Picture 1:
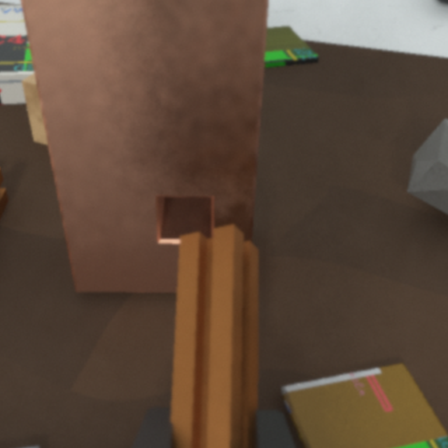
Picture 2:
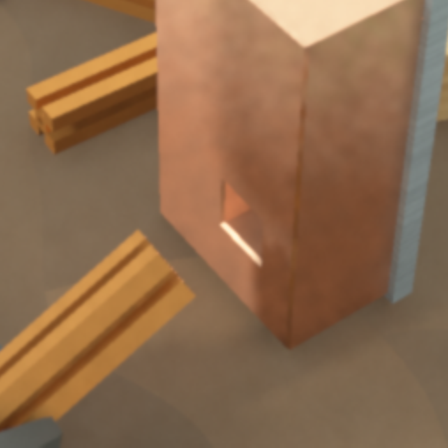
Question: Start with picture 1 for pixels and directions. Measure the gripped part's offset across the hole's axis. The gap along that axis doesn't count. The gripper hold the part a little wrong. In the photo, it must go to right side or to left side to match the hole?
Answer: Left side
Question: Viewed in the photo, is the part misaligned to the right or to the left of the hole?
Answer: Right
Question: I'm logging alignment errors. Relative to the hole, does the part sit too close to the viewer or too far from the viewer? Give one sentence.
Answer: It sits too close to the viewer.
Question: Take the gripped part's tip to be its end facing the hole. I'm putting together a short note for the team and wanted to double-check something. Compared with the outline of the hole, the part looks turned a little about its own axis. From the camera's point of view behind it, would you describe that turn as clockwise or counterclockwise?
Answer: Counterclockwise
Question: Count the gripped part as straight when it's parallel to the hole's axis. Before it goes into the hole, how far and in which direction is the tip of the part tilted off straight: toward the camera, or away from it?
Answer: 25.3° toward the camera
